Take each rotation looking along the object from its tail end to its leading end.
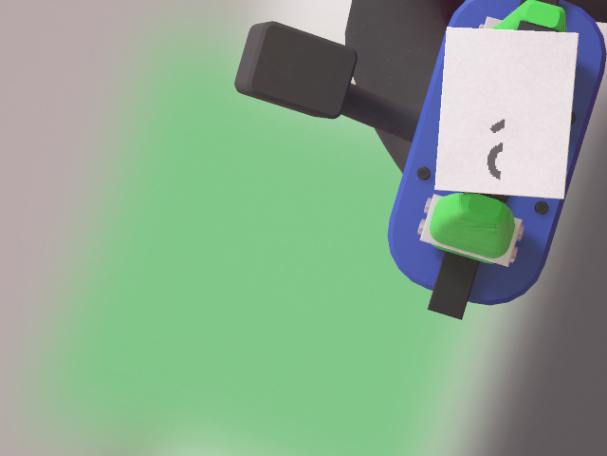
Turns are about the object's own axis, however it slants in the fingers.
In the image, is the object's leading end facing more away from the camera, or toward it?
toward

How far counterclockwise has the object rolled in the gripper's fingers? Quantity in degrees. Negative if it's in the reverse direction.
-12.3
